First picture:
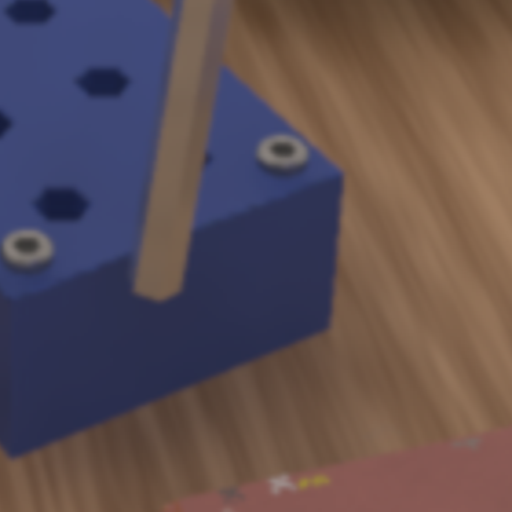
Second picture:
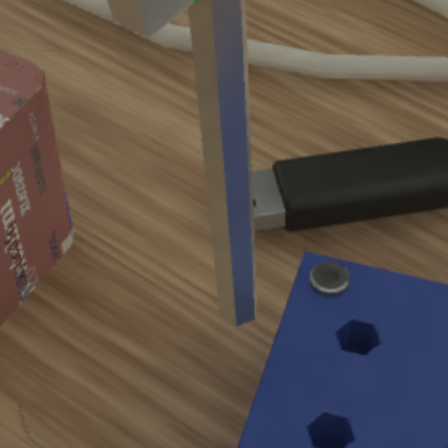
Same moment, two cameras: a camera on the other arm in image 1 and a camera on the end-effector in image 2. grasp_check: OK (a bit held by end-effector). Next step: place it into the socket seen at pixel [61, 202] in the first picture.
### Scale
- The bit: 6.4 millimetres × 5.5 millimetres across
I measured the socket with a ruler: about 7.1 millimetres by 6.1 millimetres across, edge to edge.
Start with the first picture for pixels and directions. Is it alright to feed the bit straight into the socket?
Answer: Not yet. Swing the bit's top 6.4° left and 4.0° to the near side, pivoting on its tip. Twist it 19.8° counterclockwise, as seen from its top. Move the bit 11.1 mm left and 15.4 mm to the far side. Then slide it straight in.
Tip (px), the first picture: (153, 286)
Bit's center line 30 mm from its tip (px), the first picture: (191, 70)
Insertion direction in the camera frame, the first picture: [0.03, 0.83, 0.55]
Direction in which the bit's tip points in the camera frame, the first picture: [-0.09, 0.86, 0.50]
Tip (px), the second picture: (238, 310)
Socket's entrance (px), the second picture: (358, 335)
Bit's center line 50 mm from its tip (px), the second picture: (223, 101)
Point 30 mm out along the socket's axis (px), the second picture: (379, 206)
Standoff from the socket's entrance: 0.5 mm
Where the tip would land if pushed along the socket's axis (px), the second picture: (238, 311)
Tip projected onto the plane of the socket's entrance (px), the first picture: (153, 289)

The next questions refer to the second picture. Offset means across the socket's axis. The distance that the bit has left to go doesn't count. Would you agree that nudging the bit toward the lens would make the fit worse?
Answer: No

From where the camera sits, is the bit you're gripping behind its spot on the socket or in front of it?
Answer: Behind
